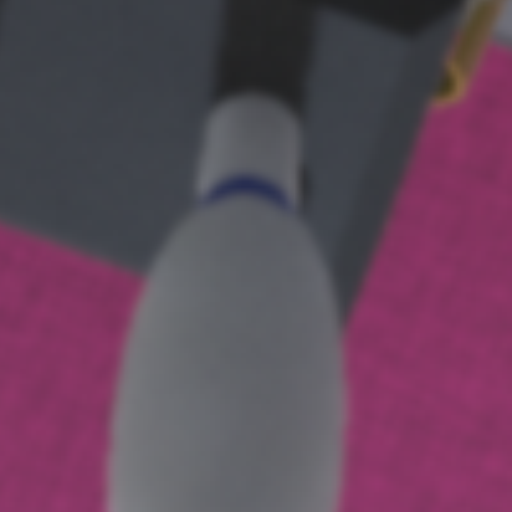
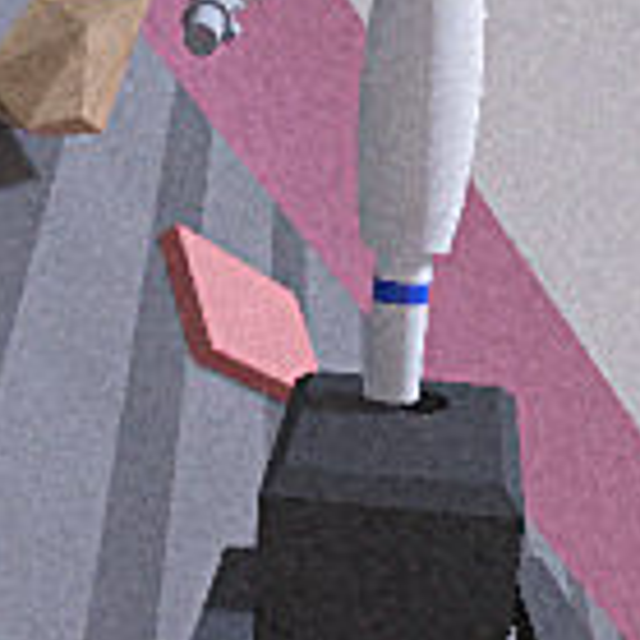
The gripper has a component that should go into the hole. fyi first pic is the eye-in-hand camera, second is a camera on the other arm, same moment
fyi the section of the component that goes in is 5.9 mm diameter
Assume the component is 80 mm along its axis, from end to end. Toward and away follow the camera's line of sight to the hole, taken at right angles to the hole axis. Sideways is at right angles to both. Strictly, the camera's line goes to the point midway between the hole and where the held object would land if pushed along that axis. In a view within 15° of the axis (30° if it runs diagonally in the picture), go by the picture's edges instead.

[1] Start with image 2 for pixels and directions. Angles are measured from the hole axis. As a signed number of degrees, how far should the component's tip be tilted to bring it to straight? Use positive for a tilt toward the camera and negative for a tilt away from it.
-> -11.0°

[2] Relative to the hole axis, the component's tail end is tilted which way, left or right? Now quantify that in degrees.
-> 0.7 deg right

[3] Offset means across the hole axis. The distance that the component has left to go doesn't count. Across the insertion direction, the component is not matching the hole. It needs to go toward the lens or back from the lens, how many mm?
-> Back from the lens, 1.1 mm.

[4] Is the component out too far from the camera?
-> No
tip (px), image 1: (252, 135)
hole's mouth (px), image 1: (258, 181)
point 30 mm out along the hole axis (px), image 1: (139, 414)
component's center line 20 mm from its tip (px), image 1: (239, 303)
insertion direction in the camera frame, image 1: [0.23, -0.60, 0.77]
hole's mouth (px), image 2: (419, 400)
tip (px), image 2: (390, 396)
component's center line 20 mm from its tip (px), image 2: (408, 210)
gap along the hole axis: 0.6 mm
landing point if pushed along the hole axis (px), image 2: (389, 402)
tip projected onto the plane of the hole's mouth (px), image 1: (255, 131)

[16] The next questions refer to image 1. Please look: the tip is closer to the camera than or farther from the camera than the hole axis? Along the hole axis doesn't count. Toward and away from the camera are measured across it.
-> closer

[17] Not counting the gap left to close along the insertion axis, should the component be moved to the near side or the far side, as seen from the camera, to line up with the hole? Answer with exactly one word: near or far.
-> far
